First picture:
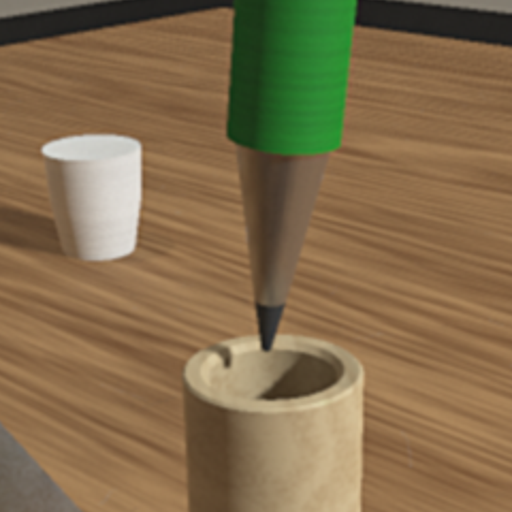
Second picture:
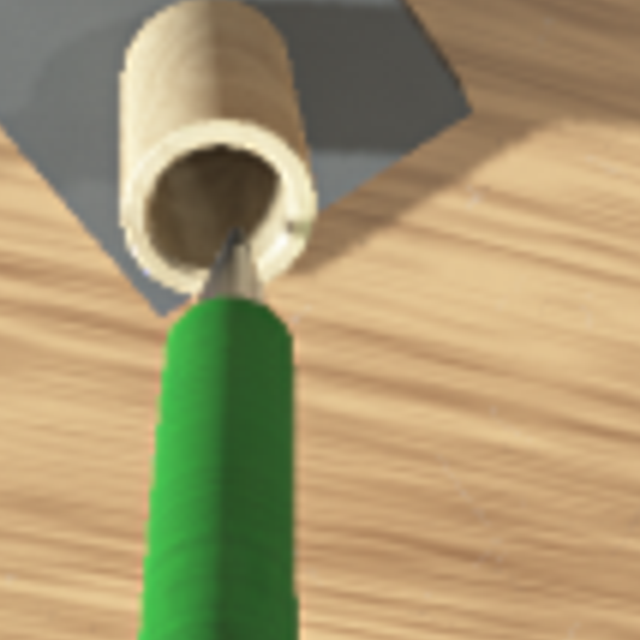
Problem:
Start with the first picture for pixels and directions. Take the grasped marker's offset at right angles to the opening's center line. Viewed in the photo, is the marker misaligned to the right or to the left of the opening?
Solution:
Left
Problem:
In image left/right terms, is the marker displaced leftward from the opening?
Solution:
Yes
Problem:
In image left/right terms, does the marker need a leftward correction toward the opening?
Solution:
No
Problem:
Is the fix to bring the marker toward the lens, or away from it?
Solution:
Toward the lens, 2.7 mm.
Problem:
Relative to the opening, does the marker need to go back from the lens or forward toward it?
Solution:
Forward toward the lens, 2.7 mm.
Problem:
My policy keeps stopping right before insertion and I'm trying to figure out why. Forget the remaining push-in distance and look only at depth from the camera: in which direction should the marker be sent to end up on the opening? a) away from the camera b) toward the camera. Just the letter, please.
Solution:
b
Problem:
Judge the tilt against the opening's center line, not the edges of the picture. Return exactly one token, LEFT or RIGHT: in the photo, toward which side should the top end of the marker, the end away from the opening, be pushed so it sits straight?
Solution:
LEFT
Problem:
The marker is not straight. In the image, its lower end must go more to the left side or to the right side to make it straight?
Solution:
right
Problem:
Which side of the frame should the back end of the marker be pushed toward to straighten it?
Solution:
Left
